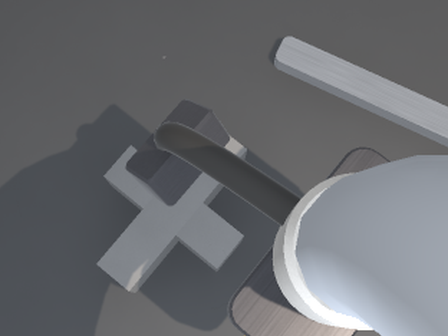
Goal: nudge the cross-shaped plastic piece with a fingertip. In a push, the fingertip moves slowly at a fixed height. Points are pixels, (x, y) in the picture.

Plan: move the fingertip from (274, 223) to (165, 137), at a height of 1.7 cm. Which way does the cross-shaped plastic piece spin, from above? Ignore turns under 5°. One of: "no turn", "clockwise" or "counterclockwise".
counterclockwise
